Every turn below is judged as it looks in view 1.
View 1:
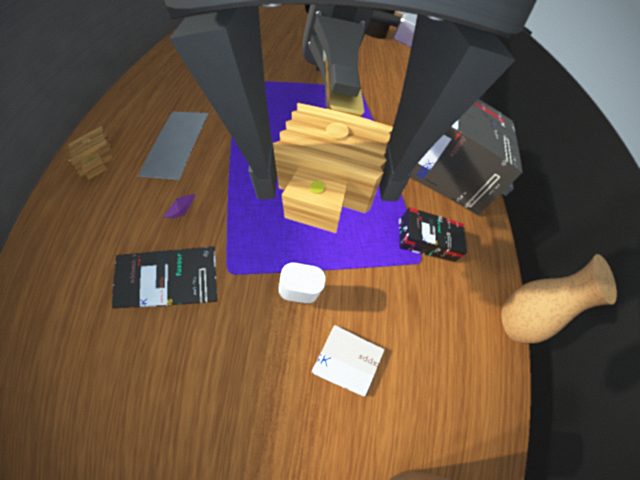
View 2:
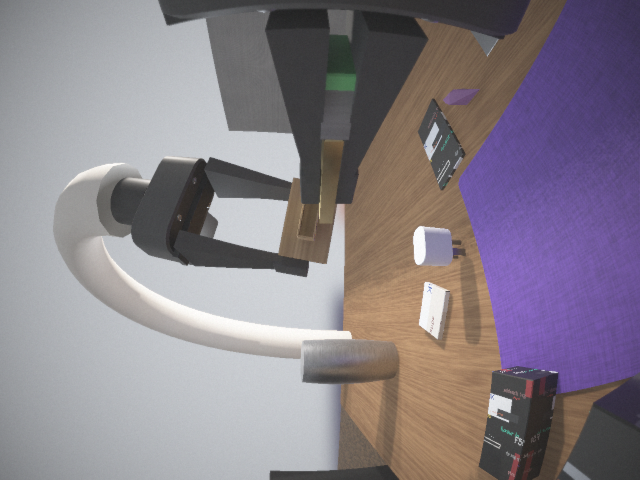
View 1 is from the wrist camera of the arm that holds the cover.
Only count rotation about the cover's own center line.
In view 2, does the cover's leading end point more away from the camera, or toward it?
toward
